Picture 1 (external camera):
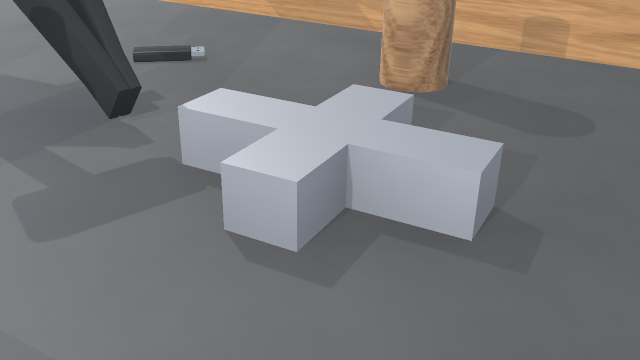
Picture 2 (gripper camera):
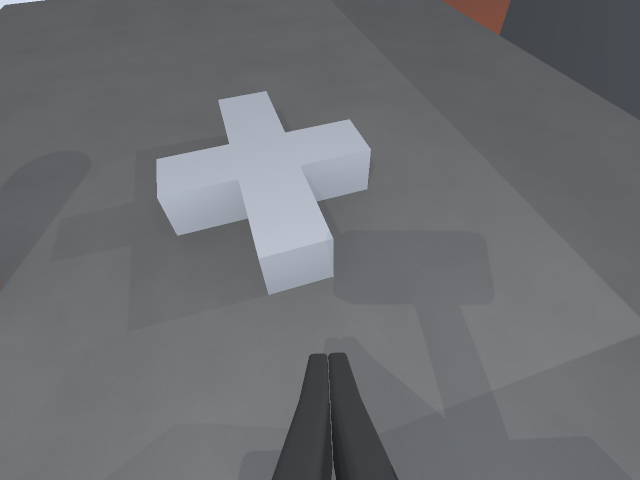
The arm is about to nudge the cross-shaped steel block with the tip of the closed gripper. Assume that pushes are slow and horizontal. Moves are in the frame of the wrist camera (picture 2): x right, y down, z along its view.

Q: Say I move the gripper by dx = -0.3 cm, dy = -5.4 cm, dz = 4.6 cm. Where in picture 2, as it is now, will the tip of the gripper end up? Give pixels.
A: [320, 224]

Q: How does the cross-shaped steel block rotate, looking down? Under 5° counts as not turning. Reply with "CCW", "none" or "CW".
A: CCW

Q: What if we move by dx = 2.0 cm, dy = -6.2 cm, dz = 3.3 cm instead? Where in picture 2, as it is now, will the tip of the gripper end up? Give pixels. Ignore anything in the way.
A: [376, 204]

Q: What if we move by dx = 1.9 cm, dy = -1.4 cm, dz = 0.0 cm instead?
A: [388, 342]

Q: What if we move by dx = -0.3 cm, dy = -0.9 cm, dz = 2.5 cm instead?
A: [320, 337]

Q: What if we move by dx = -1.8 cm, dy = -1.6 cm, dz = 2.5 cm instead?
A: [280, 317]

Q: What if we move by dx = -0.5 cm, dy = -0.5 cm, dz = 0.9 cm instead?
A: [313, 360]
